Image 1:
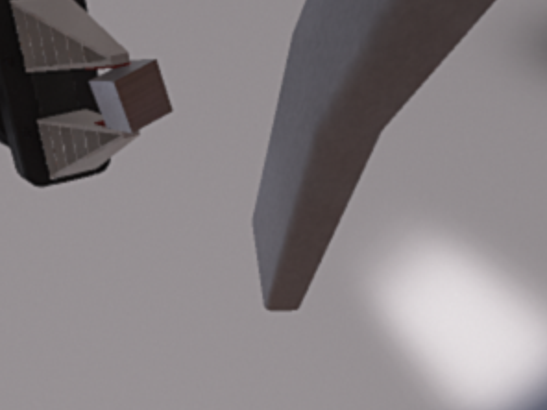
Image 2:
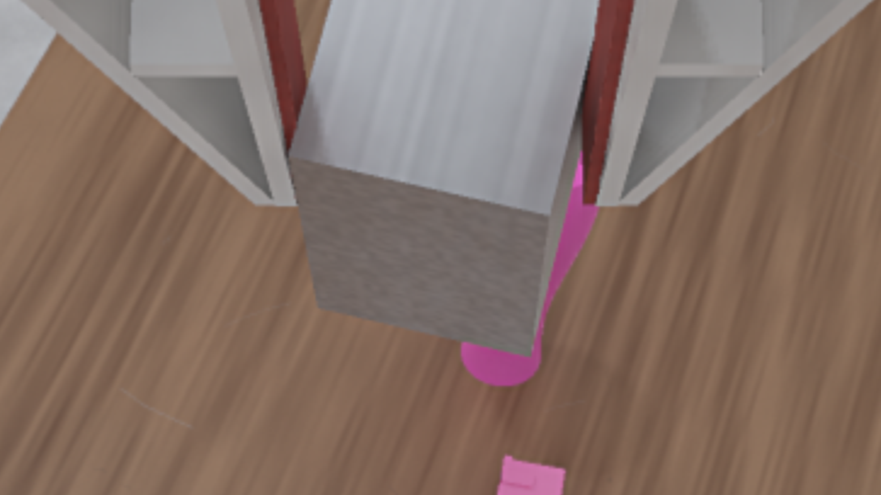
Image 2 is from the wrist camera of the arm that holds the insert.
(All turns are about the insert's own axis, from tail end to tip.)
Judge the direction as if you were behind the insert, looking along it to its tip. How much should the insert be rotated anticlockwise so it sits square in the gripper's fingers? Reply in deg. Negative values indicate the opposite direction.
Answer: 14

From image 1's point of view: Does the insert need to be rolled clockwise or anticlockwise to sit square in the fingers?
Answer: clockwise

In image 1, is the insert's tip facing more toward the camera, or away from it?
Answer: toward

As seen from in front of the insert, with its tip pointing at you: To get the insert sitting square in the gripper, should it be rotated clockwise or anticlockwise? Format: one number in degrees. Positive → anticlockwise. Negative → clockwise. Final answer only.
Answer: -14

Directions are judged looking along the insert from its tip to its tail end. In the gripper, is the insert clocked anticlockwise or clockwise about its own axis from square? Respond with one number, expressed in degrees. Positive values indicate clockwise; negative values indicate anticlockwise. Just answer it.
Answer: -14
